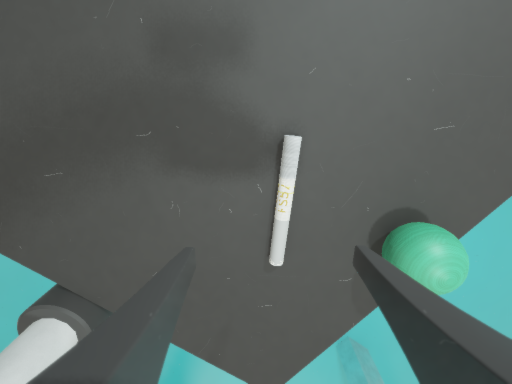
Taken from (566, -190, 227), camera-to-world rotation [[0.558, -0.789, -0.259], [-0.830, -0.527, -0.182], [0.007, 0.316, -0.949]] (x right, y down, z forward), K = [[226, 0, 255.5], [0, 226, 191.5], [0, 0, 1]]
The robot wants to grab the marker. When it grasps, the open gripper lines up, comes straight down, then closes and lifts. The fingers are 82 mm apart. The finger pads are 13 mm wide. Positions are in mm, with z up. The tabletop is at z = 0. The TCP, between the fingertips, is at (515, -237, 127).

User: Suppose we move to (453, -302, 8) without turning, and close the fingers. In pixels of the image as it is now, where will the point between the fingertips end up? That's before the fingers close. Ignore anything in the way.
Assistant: (280, 261)

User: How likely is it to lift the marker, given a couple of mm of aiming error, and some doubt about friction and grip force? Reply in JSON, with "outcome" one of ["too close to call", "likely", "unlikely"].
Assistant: {"outcome": "likely"}
